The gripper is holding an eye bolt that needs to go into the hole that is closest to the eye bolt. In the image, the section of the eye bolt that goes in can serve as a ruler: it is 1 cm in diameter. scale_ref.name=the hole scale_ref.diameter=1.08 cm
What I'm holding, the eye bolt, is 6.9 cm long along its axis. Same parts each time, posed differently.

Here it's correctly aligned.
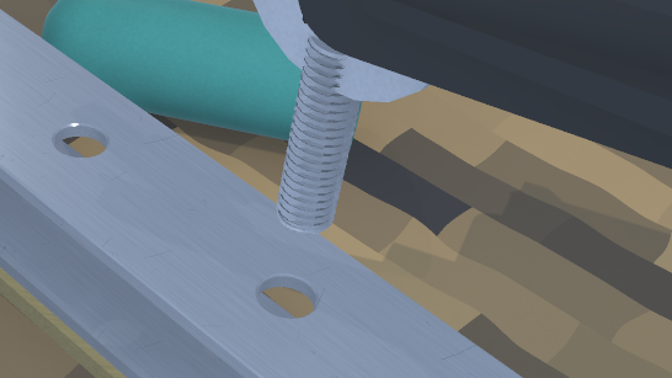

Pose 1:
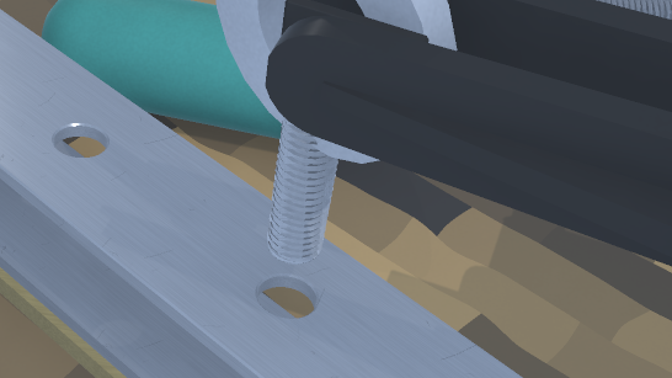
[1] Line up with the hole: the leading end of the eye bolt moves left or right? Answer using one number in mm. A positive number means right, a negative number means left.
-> +0.7
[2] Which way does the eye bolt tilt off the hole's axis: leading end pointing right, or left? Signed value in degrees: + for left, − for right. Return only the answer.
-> -2

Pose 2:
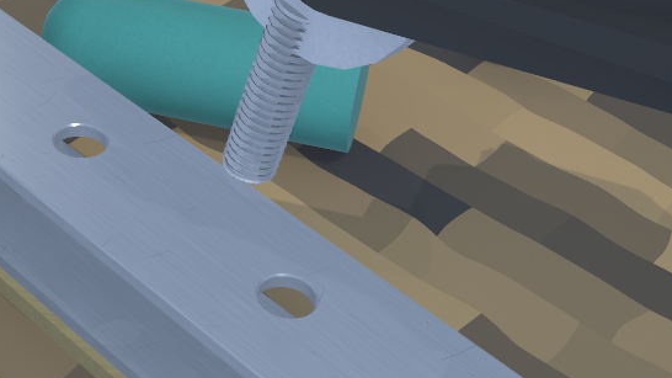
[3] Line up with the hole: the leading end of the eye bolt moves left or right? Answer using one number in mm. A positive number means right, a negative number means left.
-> +11.0
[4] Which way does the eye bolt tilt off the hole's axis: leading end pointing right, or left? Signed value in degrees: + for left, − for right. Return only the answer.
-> +8

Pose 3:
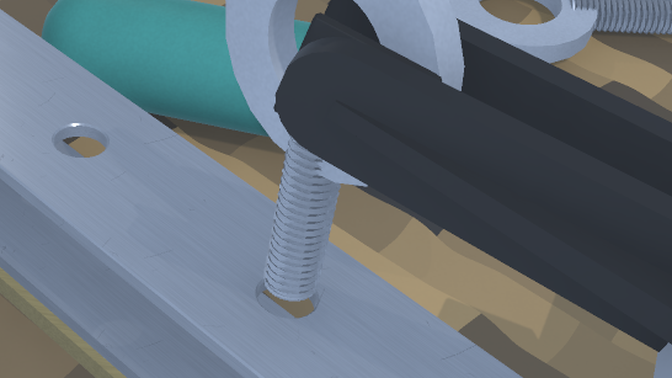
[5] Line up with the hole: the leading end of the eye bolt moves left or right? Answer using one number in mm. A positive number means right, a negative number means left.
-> 0.0
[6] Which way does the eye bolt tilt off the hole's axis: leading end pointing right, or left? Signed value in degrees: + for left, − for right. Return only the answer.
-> 0

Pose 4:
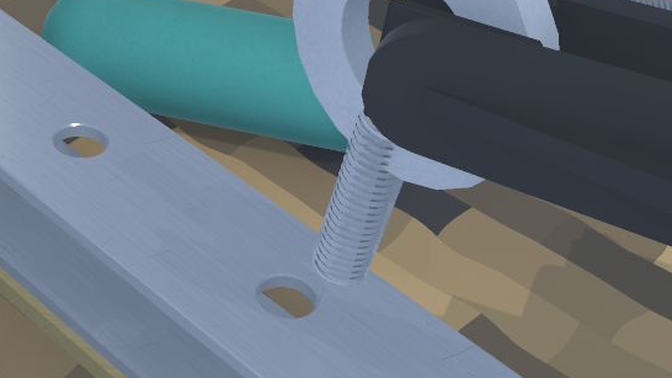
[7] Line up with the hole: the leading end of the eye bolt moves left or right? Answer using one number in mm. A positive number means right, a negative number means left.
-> -7.6
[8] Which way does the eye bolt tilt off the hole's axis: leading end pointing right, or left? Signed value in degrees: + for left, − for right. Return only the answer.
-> +4

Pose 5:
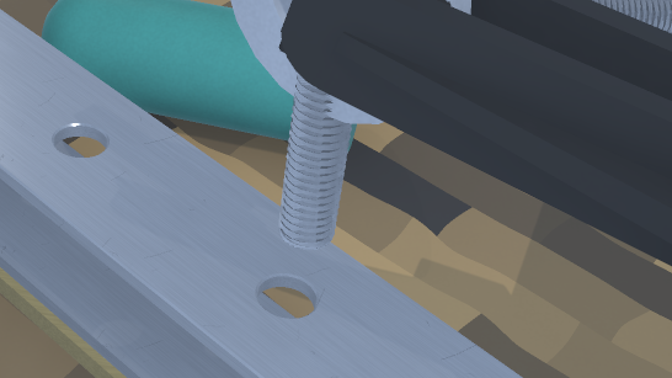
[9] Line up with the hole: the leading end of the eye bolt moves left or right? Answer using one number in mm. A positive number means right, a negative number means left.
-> -0.9
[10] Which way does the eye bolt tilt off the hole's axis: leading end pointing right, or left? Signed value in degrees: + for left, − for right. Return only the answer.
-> -3

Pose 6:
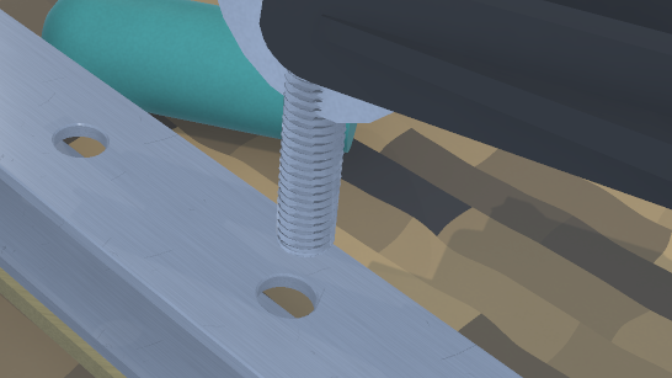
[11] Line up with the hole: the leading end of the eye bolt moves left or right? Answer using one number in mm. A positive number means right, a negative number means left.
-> -0.9
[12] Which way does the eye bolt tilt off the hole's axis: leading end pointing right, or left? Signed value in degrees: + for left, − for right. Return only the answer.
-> -6

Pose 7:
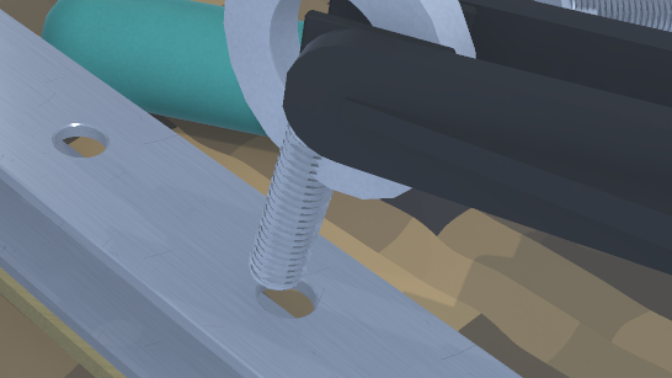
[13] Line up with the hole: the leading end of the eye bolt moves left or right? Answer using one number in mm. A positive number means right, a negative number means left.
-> +2.9
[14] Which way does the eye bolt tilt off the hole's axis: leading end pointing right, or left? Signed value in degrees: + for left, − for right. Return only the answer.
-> +4
